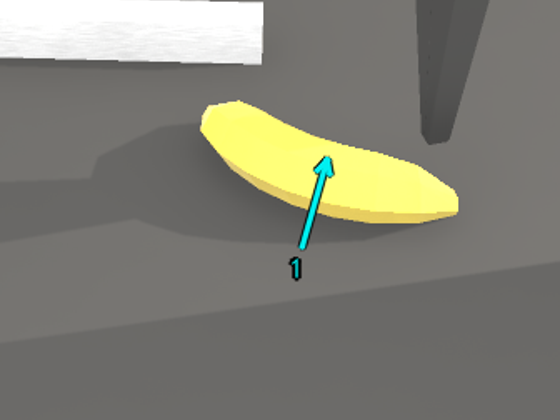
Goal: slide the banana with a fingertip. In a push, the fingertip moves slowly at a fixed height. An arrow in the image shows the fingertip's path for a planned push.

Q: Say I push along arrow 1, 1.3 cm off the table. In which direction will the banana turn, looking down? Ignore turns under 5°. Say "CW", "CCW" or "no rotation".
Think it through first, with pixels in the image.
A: The push goes from (302, 247) to (327, 159).
In the image, it goes mostly up.
The center of mass is at (309, 165). Projected to the push's height, it's at (309, 160).
The push's line passes right of the center of mass.
Pushing up, right of the center of mass, turns it counterclockwise.
Answer: CCW
